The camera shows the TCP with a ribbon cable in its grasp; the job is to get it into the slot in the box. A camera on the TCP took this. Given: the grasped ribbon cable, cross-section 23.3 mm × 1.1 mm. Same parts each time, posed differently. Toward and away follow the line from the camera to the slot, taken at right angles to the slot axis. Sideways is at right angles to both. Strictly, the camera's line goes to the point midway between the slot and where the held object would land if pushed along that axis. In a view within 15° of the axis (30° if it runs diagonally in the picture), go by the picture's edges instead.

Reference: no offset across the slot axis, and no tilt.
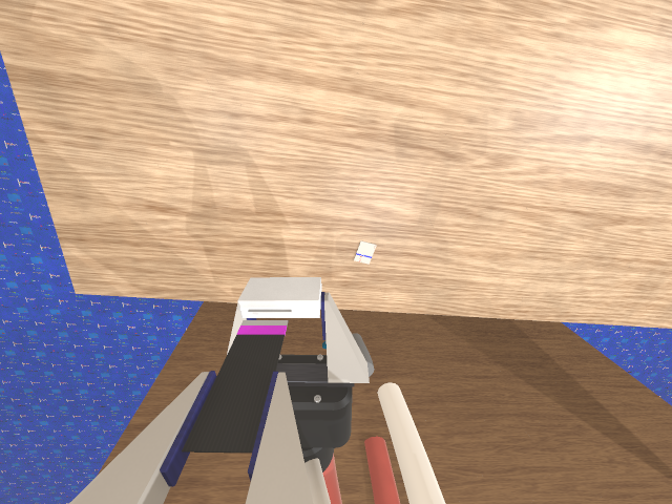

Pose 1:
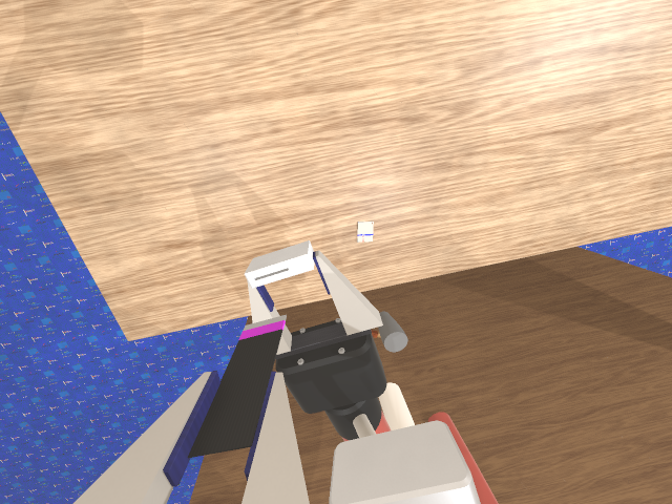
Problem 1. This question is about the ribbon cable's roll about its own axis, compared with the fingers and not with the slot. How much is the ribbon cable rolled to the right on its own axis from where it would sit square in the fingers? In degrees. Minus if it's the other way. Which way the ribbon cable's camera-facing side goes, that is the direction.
-18.0

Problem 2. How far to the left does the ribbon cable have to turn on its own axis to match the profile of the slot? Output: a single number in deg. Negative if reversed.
-0.9

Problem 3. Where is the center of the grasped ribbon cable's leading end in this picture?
[265, 320]

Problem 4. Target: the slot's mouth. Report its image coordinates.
[271, 274]

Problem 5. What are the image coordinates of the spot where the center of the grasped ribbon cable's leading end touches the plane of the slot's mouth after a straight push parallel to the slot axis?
[278, 281]

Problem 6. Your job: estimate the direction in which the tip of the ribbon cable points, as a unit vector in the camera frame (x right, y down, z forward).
[0.03, -0.44, 0.90]

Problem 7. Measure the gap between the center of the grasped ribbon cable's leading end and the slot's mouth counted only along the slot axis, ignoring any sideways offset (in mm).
39.7

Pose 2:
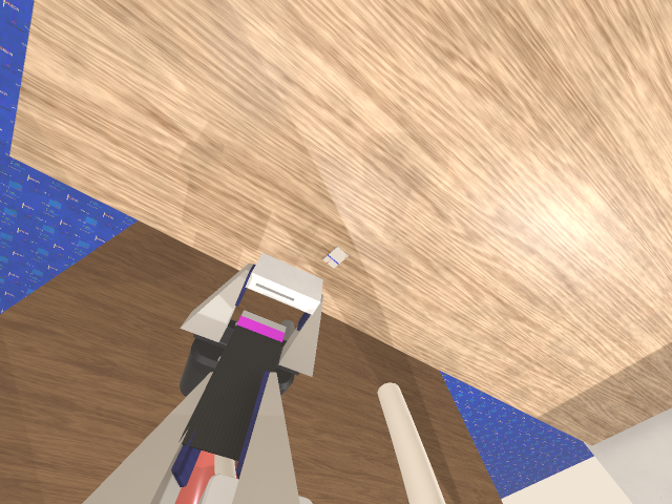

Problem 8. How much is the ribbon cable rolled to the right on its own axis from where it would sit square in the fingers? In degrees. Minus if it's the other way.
28.5

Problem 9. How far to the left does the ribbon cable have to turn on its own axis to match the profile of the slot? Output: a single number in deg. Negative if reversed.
0.0

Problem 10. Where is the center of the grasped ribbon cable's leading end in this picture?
[265, 319]

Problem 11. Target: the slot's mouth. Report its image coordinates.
[275, 292]

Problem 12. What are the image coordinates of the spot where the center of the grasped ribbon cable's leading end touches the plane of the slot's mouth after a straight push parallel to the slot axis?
[275, 292]

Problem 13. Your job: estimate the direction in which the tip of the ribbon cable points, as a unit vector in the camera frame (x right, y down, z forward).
[0.05, -0.47, 0.88]

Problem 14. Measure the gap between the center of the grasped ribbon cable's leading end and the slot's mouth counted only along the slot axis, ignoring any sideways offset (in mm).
22.3

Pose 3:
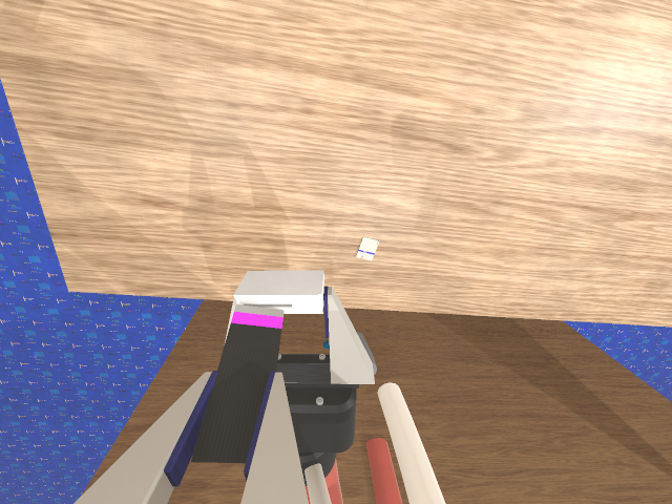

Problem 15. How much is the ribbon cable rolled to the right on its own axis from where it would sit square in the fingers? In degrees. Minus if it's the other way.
15.6

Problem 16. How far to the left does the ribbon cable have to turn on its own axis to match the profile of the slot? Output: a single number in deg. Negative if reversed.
15.3

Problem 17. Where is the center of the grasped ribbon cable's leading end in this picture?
[260, 307]

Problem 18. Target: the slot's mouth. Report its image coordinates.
[267, 306]

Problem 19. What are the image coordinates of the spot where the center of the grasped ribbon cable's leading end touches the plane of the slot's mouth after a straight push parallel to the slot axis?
[261, 305]

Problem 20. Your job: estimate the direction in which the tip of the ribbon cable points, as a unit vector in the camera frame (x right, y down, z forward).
[-0.01, -0.69, 0.72]

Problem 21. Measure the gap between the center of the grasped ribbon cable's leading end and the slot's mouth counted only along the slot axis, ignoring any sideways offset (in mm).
1.6

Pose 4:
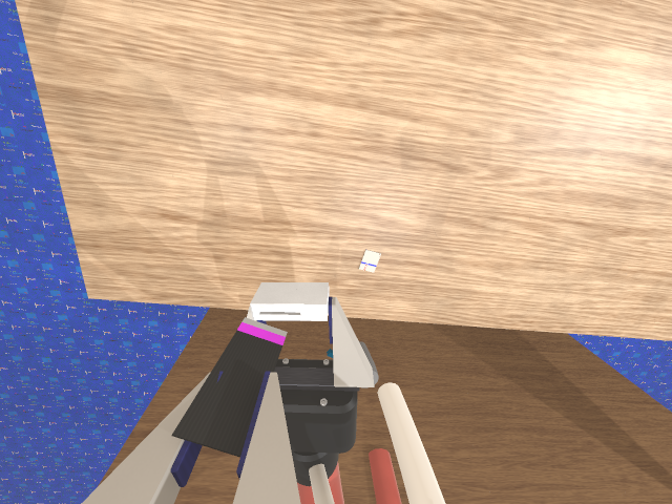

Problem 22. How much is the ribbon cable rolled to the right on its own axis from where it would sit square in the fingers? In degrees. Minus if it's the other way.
21.4

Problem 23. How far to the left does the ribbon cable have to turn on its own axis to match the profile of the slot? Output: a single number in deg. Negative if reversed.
21.3

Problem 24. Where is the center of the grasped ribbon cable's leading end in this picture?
[266, 325]

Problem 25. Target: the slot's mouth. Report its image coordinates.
[279, 313]

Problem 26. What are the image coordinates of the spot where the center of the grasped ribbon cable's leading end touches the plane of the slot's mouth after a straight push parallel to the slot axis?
[272, 309]

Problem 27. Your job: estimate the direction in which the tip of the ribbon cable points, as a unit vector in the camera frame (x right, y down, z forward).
[0.07, -0.36, 0.93]

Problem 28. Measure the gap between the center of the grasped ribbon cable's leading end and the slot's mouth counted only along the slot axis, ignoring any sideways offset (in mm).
13.7

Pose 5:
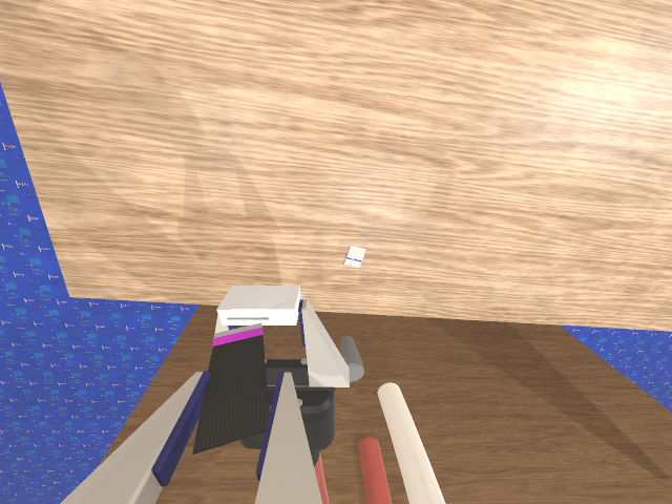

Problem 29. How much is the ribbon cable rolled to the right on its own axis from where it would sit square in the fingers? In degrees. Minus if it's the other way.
-2.9

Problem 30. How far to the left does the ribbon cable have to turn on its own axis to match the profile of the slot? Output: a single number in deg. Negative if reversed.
-1.8

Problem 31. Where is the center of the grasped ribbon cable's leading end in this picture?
[239, 328]

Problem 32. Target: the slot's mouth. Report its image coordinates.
[247, 319]

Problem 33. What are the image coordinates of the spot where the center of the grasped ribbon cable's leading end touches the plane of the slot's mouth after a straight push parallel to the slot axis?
[246, 313]

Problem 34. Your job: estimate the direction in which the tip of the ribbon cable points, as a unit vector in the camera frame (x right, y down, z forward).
[-0.28, -0.31, 0.91]

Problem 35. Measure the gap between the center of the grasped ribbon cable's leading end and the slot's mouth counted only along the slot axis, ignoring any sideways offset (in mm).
11.6

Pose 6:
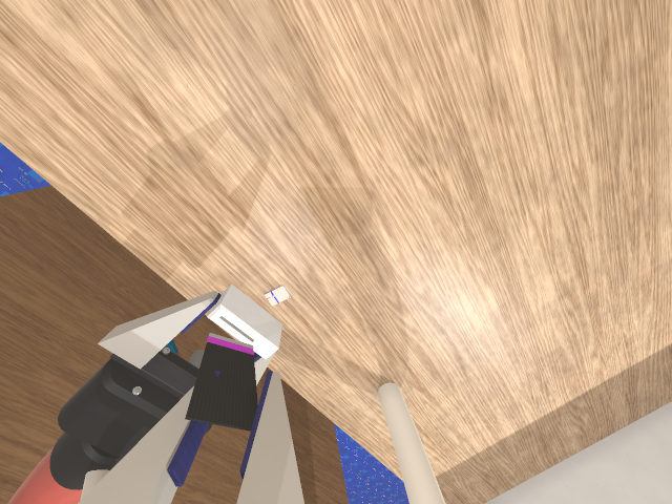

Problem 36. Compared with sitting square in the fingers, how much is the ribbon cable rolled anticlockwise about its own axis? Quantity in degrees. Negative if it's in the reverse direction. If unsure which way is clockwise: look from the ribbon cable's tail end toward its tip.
-27.1

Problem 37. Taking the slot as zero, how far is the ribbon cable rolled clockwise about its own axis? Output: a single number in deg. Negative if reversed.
-18.7

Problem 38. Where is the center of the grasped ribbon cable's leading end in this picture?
[231, 340]

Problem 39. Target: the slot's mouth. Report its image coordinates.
[237, 329]

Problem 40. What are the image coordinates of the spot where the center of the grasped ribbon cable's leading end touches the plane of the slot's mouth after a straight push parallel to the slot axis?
[237, 326]

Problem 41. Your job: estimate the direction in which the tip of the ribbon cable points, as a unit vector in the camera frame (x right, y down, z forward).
[-0.31, -0.11, 0.94]

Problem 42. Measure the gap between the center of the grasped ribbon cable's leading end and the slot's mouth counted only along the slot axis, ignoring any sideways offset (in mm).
11.8
